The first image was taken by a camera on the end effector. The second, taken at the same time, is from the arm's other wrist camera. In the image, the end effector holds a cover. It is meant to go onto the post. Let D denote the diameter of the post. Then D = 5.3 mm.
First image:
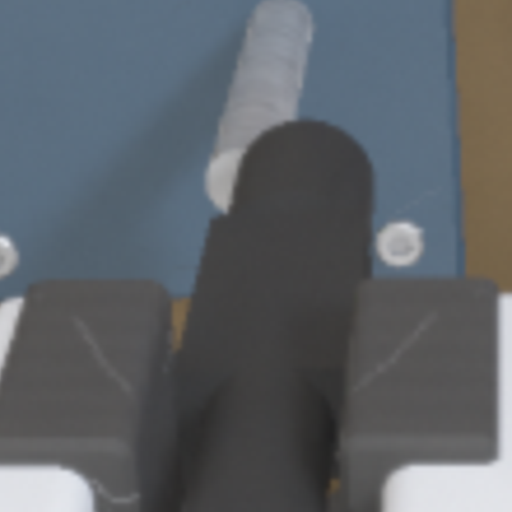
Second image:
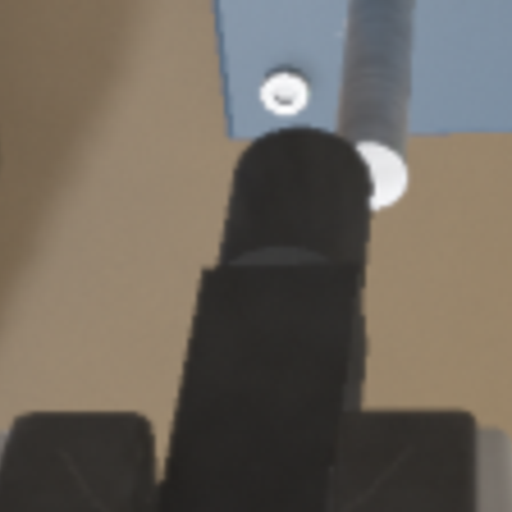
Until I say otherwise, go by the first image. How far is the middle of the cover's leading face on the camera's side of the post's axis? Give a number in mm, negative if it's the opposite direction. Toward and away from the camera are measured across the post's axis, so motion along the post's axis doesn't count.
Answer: 1.2
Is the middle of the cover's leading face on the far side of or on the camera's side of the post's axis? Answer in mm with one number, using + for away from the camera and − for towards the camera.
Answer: -1.2
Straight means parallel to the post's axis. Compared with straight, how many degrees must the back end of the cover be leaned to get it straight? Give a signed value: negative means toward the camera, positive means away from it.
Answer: +4°
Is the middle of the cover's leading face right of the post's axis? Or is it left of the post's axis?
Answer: right
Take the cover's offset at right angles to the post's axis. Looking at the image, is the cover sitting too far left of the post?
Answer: No
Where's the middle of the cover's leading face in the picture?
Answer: (305, 183)
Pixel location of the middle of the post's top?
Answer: (243, 183)
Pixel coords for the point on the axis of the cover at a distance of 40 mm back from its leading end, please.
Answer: (264, 452)
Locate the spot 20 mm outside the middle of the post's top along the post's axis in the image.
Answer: (210, 316)
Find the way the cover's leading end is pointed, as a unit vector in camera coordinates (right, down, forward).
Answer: [-0.01, -0.32, 0.95]
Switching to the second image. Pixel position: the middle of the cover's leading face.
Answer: (304, 181)
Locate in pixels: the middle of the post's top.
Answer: (368, 176)
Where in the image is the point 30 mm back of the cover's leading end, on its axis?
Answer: (261, 479)
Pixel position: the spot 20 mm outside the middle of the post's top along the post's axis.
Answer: (355, 348)
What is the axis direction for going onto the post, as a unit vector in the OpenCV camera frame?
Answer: [0.01, -0.55, 0.83]
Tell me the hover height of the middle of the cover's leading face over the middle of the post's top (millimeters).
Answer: 0.4 mm
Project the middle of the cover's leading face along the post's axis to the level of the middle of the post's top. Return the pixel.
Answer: (304, 178)
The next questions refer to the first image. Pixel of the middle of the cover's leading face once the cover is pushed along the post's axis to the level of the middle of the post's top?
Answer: (306, 180)
